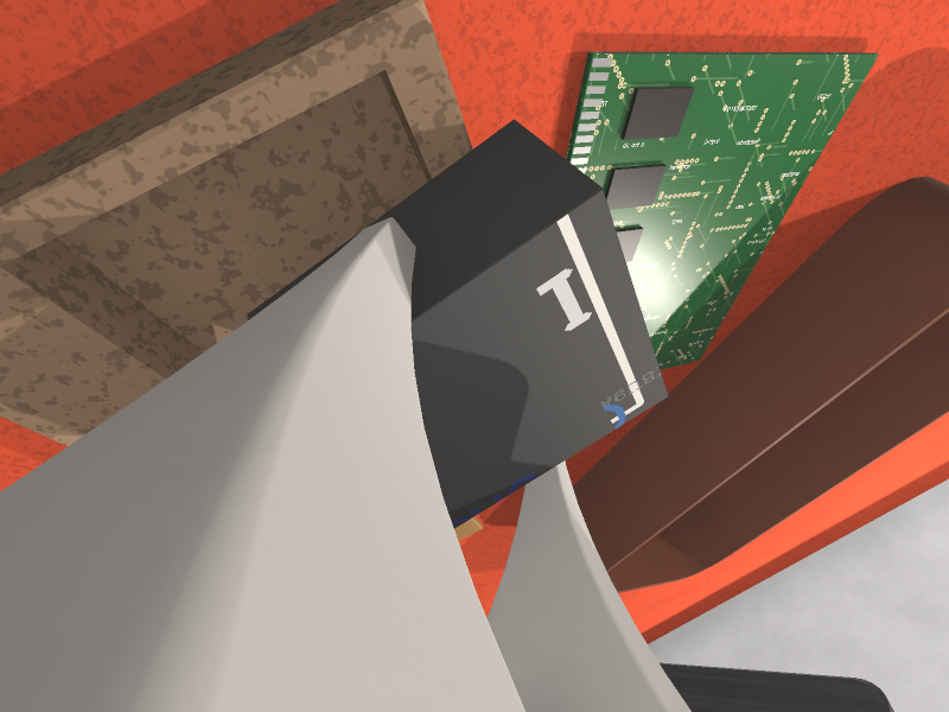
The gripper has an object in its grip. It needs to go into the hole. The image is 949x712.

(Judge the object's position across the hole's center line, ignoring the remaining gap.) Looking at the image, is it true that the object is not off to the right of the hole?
No

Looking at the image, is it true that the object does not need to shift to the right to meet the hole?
Yes

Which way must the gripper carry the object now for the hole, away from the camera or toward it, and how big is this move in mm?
Toward the camera, 7.8 mm.

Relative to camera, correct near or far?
Near

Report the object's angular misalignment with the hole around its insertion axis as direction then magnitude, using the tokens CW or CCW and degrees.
CCW 9

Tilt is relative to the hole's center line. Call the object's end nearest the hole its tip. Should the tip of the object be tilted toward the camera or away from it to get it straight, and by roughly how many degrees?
Toward the camera, 2°
